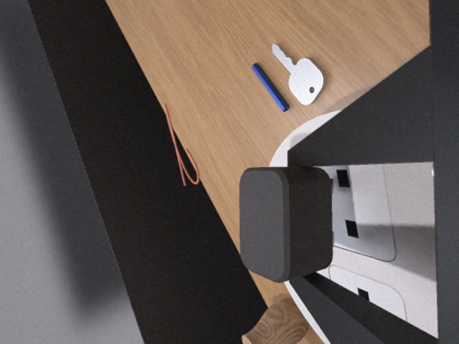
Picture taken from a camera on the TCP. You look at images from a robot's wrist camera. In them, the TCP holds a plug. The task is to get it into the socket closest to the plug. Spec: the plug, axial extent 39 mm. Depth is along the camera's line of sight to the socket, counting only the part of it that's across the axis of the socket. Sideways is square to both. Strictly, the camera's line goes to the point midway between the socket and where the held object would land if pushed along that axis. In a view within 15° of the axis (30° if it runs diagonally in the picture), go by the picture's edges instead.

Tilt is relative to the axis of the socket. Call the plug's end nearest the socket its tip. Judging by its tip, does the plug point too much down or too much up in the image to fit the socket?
down

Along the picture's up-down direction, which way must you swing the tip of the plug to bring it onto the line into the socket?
Upward

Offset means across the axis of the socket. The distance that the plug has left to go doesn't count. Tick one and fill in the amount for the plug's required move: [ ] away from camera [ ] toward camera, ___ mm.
Toward camera, 5.3 mm

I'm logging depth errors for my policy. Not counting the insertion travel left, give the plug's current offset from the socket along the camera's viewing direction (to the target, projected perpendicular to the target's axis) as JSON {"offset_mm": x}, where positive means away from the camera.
{"offset_mm": 5.3}

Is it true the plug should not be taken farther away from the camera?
Yes

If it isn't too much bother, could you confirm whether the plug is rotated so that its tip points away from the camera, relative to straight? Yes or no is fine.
Yes

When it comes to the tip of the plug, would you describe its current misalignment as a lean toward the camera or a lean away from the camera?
Away
